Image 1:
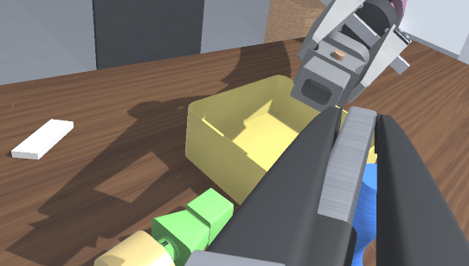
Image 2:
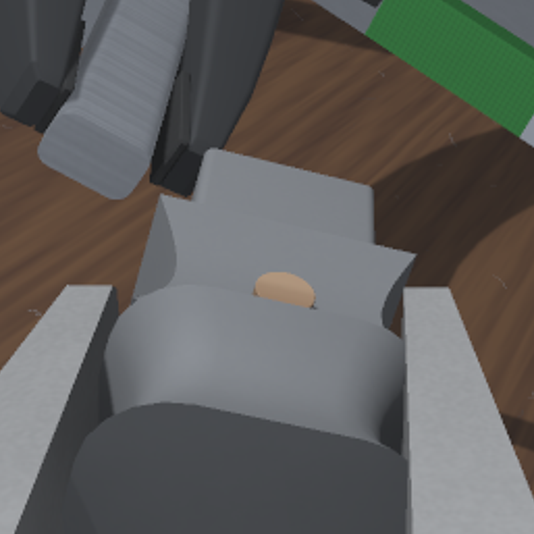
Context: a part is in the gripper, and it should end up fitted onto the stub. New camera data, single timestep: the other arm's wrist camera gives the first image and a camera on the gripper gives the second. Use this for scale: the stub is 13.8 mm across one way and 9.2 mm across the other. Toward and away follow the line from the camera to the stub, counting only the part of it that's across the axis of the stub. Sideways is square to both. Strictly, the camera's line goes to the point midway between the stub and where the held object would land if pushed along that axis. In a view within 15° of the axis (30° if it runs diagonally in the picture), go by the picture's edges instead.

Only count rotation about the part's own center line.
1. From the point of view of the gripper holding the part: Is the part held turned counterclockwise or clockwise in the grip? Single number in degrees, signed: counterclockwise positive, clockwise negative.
-16
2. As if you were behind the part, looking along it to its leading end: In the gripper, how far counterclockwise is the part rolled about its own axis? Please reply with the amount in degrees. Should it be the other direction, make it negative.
-16
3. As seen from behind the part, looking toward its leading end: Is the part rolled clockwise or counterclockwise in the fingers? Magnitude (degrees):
Clockwise, 16°
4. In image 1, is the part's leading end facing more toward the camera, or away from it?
Toward
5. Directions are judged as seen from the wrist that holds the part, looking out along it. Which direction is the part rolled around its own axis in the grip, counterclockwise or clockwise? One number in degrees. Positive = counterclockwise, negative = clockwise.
-16
